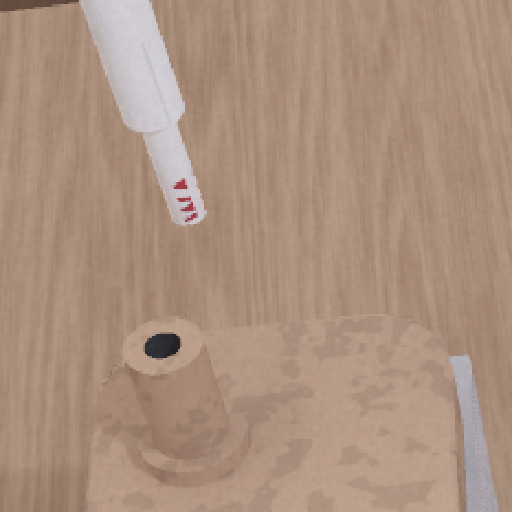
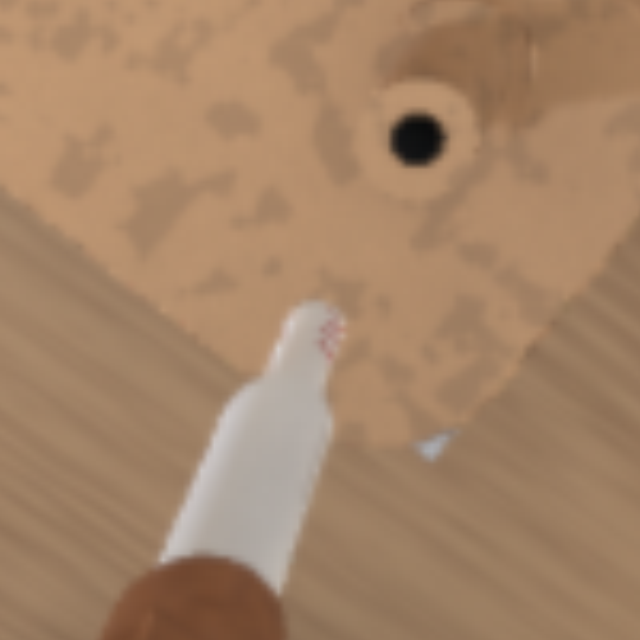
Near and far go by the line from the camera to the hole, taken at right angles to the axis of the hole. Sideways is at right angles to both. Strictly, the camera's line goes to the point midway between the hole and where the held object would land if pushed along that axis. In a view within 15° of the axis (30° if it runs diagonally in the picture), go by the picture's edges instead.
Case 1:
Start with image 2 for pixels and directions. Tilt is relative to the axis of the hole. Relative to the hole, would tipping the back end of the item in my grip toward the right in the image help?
No
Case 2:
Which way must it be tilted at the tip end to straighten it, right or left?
right
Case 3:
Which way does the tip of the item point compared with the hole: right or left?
Left
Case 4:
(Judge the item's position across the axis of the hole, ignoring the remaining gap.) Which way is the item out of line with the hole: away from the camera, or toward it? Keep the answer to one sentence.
It is out of line away from the camera.
